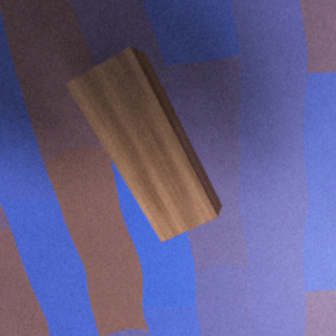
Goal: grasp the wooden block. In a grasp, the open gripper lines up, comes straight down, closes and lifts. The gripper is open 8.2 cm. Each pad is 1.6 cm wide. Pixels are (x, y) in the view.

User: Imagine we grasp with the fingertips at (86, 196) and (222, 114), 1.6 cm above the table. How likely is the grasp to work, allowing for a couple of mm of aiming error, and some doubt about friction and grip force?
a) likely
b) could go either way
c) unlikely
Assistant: a
